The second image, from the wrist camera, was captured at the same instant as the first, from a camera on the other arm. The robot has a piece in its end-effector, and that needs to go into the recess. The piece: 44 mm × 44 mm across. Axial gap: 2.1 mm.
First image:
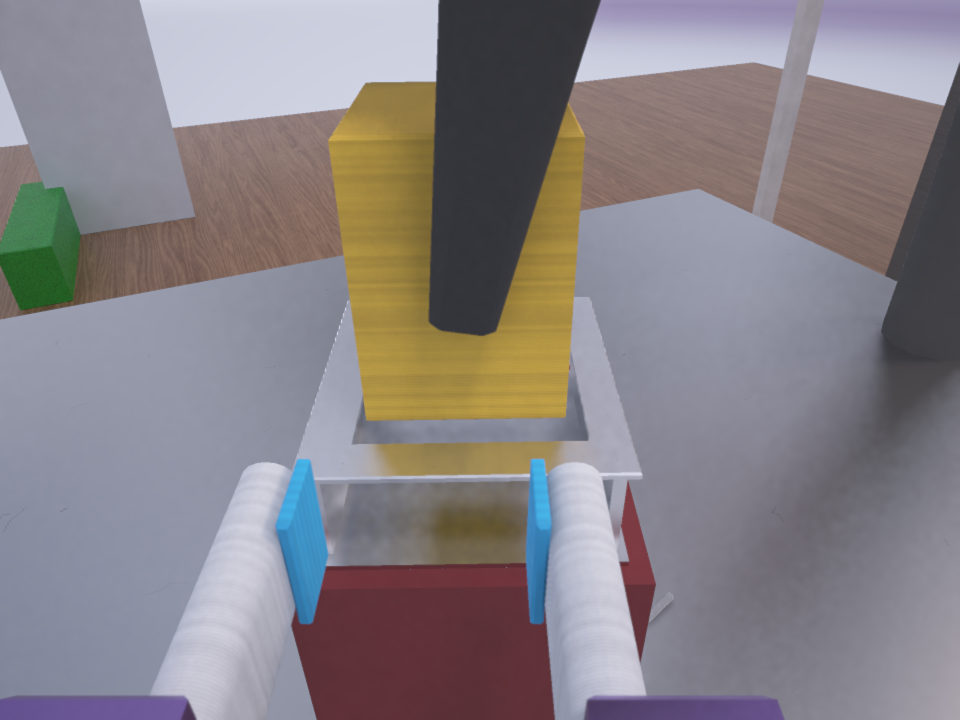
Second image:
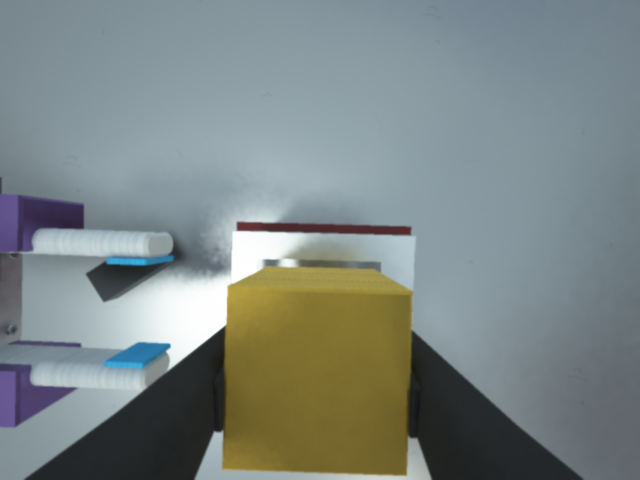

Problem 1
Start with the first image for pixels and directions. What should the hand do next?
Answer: It's lined up and straight, so slide it straight in.
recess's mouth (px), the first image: (471, 374)
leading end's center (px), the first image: (467, 365)
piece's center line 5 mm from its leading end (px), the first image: (466, 349)
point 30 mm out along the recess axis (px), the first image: (468, 264)
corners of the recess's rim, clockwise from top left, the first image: (379, 323), (564, 320), (590, 440), (351, 444)
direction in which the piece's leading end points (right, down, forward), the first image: [0.01, 0.83, 0.55]
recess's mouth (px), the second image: (317, 322)
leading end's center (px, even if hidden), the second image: (319, 320)
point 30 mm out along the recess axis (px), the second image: (316, 343)
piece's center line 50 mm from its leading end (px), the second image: (317, 363)
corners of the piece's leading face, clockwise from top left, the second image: (269, 267), (371, 270), (368, 373), (266, 370)
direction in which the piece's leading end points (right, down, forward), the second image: [0.01, -0.01, 1.00]
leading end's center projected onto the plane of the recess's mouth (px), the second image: (319, 319)
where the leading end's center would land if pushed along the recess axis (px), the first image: (467, 372)

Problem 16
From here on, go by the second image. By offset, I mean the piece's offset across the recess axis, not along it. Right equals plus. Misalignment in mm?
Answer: 0.8 mm
